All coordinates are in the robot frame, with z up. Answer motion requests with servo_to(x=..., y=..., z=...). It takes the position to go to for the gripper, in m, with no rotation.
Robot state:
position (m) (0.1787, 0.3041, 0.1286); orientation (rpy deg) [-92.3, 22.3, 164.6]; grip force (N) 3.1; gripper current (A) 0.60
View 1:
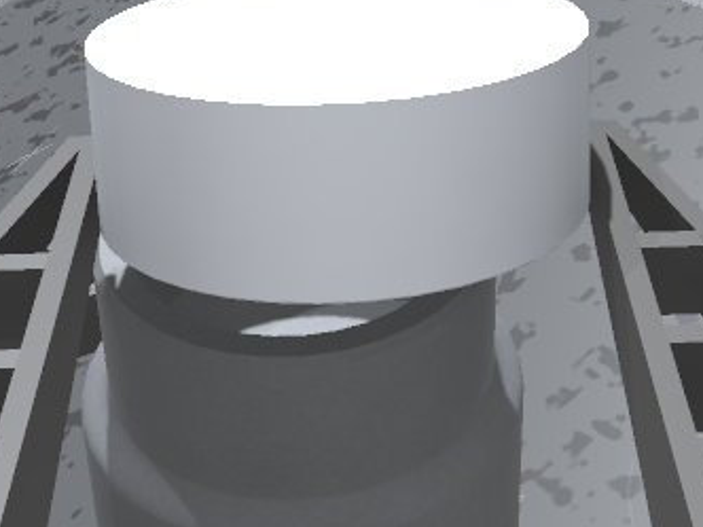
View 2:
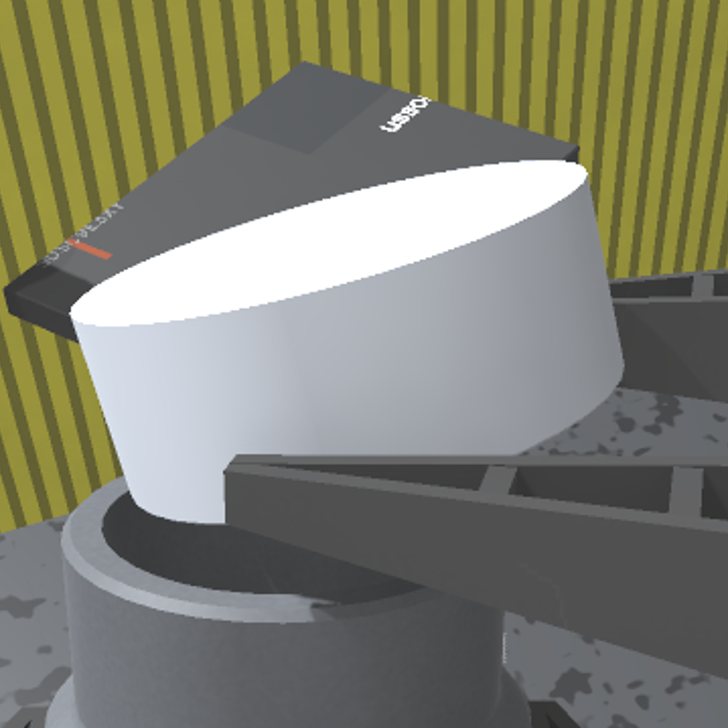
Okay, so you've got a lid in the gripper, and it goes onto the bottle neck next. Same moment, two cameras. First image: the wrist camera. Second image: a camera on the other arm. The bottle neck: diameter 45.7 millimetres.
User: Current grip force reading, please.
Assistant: 3.1 N
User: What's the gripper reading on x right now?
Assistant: 0.1787 m
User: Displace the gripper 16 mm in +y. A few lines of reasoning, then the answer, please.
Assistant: Now at (0.1787, 0.3041, 0.1286)
Move by (0.0000, 0.0160, 0.0000)
x: 0.1787 + 0.0000 = 0.1787
y: 0.3041 + 0.0160 = 0.3201
z: 0.1286 + 0.0000 = 0.1286
=> servo_to(x=0.1787, y=0.3201, z=0.1286)
